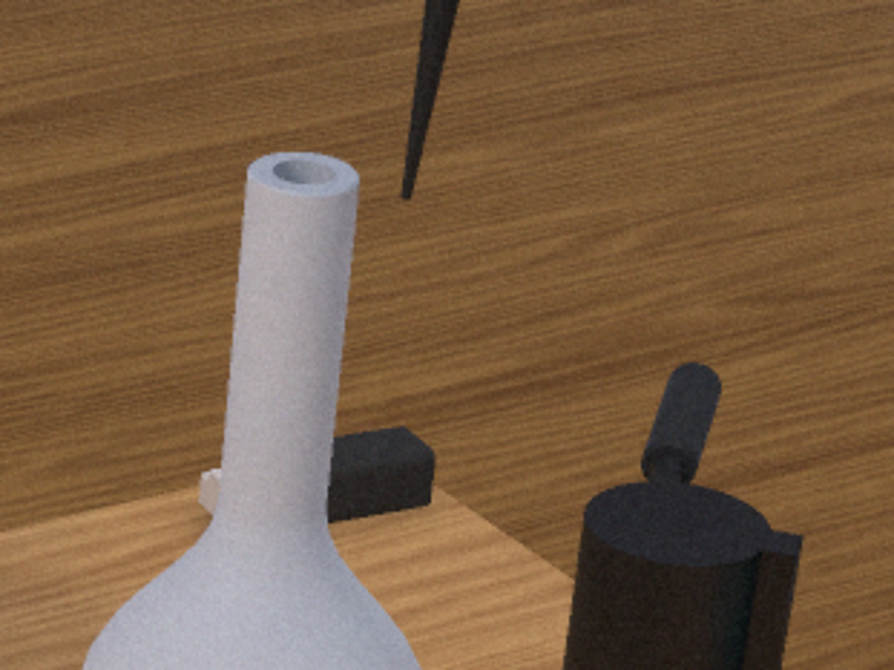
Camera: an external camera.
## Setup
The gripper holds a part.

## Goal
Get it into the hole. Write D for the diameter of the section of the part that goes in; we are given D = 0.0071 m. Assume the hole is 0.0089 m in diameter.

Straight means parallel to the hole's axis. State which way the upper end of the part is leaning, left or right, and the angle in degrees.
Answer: Right, 4 degrees
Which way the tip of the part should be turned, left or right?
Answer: It should be turned to the right.
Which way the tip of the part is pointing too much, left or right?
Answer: It points too much to the left.
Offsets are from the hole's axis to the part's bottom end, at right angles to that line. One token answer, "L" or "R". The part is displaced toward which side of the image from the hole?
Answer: R
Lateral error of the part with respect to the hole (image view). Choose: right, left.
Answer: Right
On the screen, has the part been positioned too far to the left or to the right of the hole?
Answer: It has been positioned too far to the right.
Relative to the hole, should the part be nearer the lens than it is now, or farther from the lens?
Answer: Farther
